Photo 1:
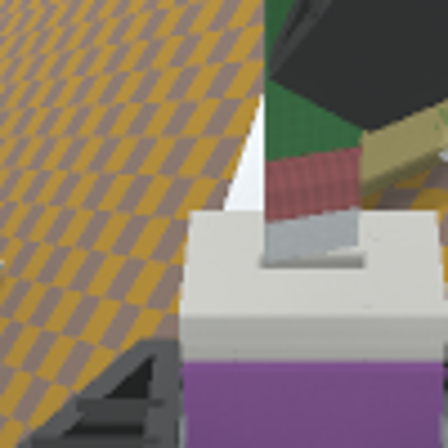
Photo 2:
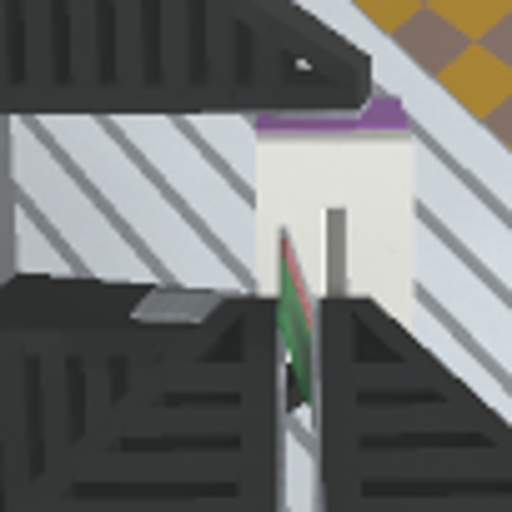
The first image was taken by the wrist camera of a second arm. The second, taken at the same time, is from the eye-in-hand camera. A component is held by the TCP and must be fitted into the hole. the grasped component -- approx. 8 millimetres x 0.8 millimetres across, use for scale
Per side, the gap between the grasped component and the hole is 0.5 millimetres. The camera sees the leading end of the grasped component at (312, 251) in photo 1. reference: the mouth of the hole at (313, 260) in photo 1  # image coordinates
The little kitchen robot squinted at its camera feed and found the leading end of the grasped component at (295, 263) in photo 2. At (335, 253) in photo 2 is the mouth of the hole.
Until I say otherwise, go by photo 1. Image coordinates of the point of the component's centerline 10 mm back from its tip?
(313, 151)

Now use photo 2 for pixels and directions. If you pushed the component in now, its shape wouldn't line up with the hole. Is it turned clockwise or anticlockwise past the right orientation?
It's turned anticlockwise past it.

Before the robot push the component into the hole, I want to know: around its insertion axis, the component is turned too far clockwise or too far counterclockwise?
Too far counterclockwise

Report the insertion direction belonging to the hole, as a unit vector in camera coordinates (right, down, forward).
[0.01, -0.21, 0.98]

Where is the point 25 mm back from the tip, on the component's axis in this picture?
(295, 355)

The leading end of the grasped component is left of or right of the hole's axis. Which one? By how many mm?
left, 3.8 mm

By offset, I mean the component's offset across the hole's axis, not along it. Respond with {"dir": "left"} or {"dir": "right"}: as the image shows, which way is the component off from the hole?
{"dir": "left"}

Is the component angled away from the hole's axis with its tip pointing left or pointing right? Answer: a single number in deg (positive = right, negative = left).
0

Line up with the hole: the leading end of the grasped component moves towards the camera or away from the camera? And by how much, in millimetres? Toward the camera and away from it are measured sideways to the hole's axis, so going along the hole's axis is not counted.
away, 0.3 mm

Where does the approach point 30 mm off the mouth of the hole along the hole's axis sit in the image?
(344, 358)

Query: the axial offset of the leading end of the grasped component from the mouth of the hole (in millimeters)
3.8 mm

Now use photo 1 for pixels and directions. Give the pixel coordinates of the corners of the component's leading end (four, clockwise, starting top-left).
(265, 257), (355, 241), (358, 246), (267, 262)

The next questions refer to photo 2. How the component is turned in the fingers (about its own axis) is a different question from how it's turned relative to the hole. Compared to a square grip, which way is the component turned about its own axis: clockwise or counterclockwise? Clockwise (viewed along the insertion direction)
counterclockwise

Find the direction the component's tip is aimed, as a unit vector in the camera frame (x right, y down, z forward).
[0.02, -0.22, 0.97]

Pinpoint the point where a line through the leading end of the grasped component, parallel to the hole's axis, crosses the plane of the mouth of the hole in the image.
(295, 252)

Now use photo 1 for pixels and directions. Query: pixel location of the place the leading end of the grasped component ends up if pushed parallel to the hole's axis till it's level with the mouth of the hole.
(312, 287)

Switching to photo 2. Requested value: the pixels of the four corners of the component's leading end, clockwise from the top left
(278, 226), (286, 224), (312, 299), (305, 302)

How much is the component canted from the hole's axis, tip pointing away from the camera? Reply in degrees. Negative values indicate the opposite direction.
-1
